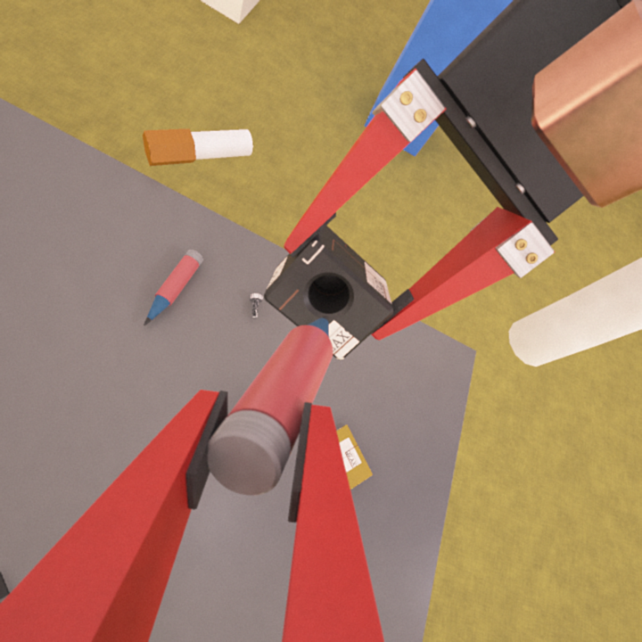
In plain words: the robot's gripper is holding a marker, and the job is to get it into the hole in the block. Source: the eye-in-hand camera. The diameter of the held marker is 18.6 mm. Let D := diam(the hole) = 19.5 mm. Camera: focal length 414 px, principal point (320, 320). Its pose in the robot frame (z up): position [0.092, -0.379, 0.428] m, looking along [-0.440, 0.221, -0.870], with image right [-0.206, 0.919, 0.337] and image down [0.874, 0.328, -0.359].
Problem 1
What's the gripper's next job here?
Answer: Swing the marker's back end 10° right and 3° away from the camera, pivoting on its leading end. Shift the marker 5.4 mm towards the camera. Then guide it straight in.

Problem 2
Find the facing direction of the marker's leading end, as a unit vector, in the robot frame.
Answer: [-0.76, 0.28, -0.59]

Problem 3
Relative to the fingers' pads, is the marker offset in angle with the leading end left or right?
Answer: Right

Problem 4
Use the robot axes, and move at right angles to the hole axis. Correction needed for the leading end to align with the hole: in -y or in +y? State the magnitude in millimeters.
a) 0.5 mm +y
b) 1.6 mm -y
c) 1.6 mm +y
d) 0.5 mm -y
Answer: b

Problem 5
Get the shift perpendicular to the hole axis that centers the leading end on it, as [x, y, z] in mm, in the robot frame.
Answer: [-3.3, -1.6, 4.0]

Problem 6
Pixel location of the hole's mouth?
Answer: (328, 296)

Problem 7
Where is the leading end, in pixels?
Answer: (326, 317)

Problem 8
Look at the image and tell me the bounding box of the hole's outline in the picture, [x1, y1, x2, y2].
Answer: [307, 276, 349, 315]

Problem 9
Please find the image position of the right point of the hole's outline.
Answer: (349, 298)

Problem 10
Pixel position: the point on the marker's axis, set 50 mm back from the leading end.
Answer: (296, 369)

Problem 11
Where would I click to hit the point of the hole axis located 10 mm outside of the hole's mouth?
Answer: (327, 305)

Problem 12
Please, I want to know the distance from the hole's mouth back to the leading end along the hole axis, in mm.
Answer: 11.3 mm

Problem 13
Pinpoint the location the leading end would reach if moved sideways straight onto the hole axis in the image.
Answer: (327, 306)

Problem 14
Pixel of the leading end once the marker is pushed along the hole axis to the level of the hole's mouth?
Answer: (327, 307)
